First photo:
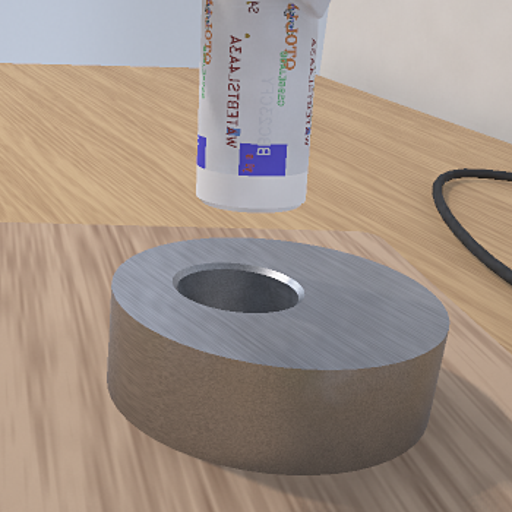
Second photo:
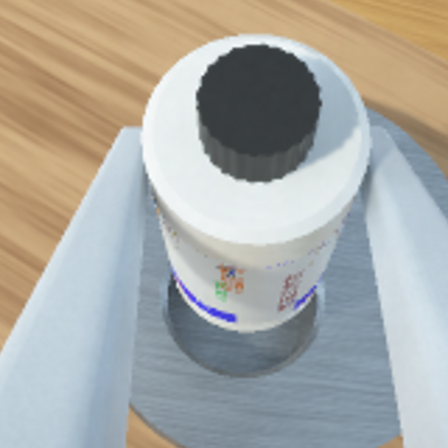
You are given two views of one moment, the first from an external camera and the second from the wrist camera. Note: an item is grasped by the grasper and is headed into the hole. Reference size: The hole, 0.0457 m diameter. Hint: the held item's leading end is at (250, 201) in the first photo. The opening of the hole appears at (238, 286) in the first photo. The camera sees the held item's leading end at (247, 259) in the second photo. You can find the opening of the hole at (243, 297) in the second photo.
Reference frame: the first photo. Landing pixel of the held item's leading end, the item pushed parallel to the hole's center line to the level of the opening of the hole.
(241, 282)
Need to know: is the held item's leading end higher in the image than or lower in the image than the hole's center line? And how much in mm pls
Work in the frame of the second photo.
higher, 3.5 mm
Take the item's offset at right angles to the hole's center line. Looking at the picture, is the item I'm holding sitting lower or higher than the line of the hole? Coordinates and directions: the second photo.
higher
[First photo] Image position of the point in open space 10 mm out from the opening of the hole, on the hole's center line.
(241, 261)
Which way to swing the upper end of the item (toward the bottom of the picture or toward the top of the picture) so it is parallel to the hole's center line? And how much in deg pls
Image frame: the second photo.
0°
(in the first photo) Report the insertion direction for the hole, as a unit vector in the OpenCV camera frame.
[-0.10, 0.90, 0.43]
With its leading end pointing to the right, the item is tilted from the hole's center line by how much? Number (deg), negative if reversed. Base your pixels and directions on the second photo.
+5
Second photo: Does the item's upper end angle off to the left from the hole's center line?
yes
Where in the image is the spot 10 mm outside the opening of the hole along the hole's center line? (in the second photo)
(247, 290)
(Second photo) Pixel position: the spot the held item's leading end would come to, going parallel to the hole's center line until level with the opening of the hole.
(235, 285)
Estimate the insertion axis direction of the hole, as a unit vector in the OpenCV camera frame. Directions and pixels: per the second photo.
[-0.08, 0.48, 0.87]
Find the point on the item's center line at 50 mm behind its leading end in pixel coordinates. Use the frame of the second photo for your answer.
(251, 199)
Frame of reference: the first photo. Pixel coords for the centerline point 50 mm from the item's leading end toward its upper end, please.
(258, 57)
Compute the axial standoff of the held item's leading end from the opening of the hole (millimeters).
31.5 mm
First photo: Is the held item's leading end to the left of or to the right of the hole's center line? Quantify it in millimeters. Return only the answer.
right, 0.8 mm
